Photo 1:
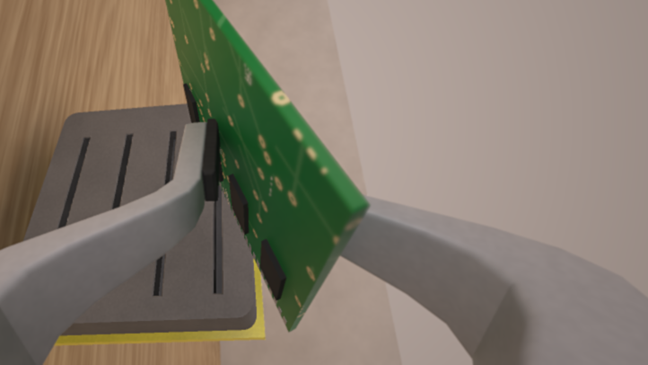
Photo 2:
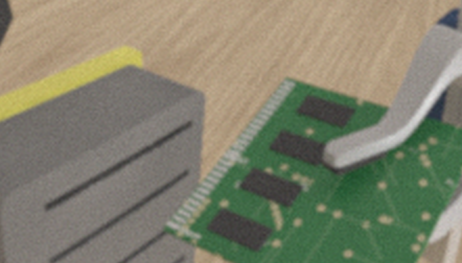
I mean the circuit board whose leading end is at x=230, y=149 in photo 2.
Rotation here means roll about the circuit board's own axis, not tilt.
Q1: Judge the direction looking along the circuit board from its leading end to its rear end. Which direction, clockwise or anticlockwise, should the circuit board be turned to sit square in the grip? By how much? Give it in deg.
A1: Anticlockwise, 22.1°
